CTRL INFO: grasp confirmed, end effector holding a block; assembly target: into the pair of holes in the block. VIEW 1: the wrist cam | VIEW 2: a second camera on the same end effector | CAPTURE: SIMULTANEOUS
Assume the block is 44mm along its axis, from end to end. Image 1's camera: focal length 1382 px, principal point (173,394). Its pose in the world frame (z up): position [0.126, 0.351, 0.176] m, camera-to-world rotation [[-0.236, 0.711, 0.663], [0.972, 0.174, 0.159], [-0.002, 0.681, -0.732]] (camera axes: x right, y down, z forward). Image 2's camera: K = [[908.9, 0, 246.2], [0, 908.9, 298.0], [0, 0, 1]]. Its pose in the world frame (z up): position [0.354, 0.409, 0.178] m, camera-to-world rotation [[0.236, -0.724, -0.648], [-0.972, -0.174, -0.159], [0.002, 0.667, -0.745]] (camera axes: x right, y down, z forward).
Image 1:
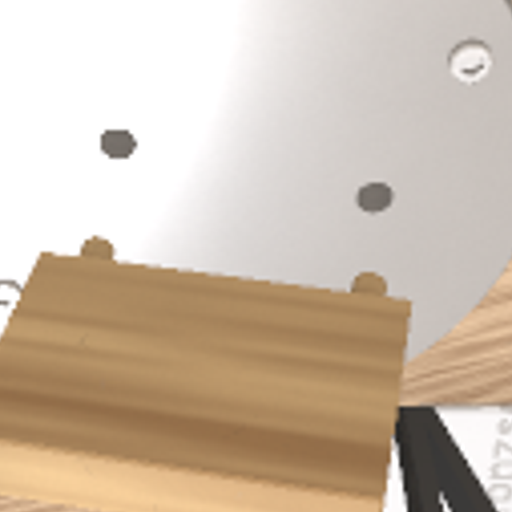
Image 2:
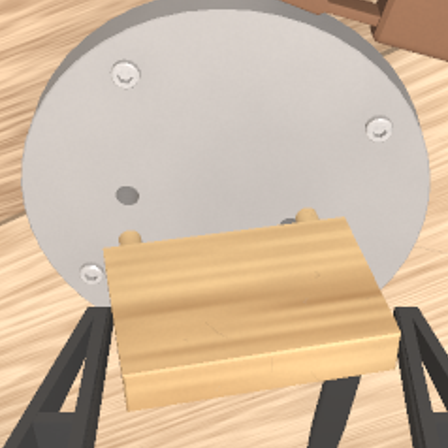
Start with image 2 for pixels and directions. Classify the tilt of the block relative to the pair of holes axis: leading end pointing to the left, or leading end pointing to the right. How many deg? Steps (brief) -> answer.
Leading end at (218,226)
30 mm back along its center line: (248,320)
If it were straight, that would be at (215,322)
The difference has a component of 32.7 px to the right
At about 5.28 px/mm, that's 32.7 / 5.28 = 6.2 mm
Its tail end leans asin(6.2 / 30) = 12° that way, so its leading end points to the left
Final answer: Left, 12°

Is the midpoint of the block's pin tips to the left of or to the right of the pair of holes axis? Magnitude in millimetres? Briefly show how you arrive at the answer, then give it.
Leading end at (218,226), pair of holes at (210,211)
Gap along the axis ≈ 13.7 mm
Pushed straight in, it lands at (220,189)
Its miss has a component of 9.1 px to the right
Scale that way ≈ 4.41 px/mm
Offset = 9.1 / 4.41 = 2.1 mm
Final answer: Right, 2.1 mm

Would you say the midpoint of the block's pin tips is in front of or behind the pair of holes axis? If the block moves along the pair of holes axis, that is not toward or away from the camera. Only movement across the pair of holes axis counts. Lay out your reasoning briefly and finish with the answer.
Image 2: leading end at (218,226), pair of holes at (210,211)
Image 1: leading end at (232,265), pair of holes at (248,171)
Let g be the gap along the axis, d the offset away from image 2's camera, and s the offset to the right in image 2
s ≈ 2.1 mm
In image 2 it looks 2.9 mm out along the axis: 0.59 g + 0.8 d - 0.01 s = 2.9
In image 1 it looks 12.6 mm out along the axis: 0.56 g - 0.82 d - 0.12 s = 12.6
Solving: g = 13.6 mm, d = -6.4 mm
Final answer: In front

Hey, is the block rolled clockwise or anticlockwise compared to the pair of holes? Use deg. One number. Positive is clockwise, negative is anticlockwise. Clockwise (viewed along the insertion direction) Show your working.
Across its leading end, its midline runs from (118,238) to (315,213)
Matched to the pair of holes, that would run from (119,219) to (311,232)
So it's rolled about 14° anticlockwise
Final answer: -14

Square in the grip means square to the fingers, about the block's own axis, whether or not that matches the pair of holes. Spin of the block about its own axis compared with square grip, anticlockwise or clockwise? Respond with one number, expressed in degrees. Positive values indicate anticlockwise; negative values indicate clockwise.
0
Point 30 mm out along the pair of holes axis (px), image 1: (257,305)
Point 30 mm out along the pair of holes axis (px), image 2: (206,298)
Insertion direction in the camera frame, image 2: [0.00, -0.67, 0.75]
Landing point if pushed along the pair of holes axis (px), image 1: (230,207)
